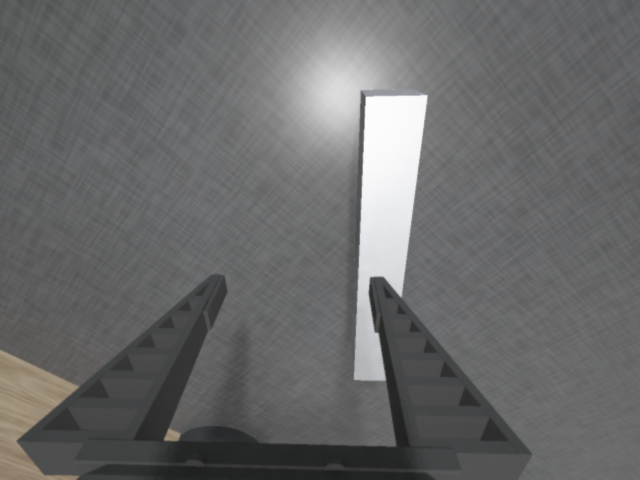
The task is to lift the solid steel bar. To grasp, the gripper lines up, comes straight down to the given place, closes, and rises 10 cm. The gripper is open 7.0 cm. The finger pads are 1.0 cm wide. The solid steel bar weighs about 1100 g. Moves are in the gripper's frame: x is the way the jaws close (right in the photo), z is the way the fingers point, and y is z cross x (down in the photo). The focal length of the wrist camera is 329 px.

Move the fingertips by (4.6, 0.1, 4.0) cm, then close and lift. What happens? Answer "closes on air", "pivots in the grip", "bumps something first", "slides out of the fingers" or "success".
success
